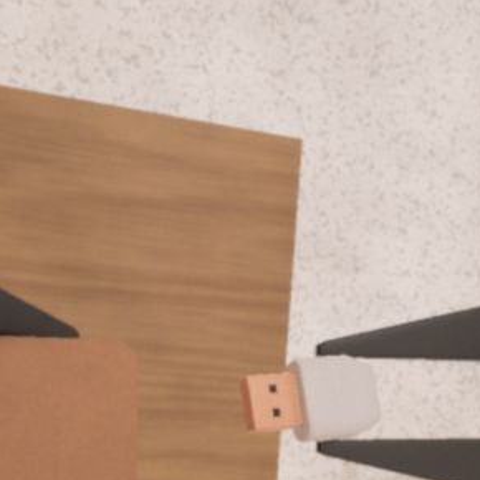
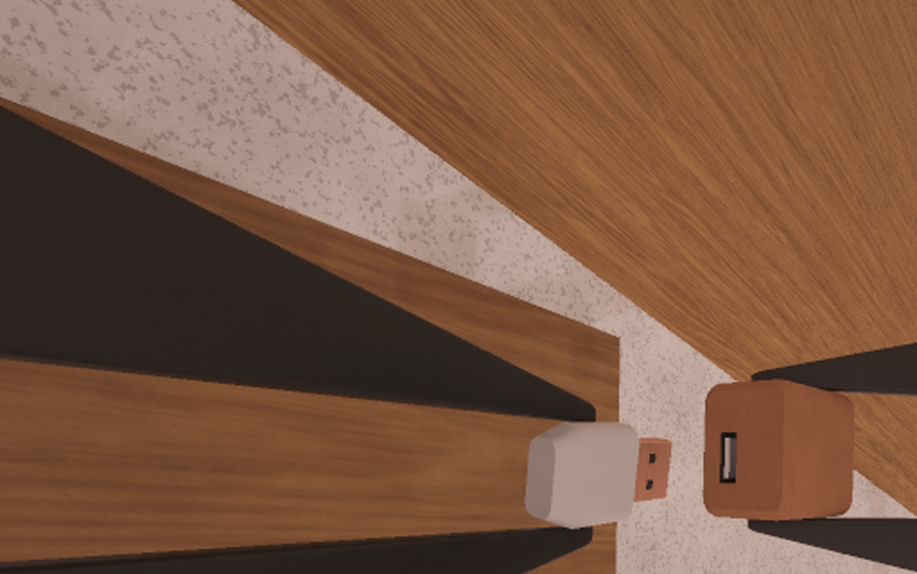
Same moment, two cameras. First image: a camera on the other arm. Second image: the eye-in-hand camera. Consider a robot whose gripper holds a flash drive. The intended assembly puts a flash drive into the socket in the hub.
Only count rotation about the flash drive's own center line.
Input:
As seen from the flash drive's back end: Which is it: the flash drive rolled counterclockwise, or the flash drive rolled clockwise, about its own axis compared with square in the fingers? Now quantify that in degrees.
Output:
11° clockwise

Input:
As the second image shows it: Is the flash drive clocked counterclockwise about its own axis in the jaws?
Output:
No
